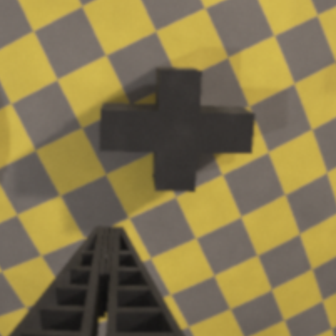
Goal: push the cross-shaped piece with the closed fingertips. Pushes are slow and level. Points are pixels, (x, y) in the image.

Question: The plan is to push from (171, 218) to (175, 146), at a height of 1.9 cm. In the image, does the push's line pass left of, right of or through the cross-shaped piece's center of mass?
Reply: Through it

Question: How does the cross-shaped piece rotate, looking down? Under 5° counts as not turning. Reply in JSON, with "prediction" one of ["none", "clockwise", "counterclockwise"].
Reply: {"prediction": "none"}
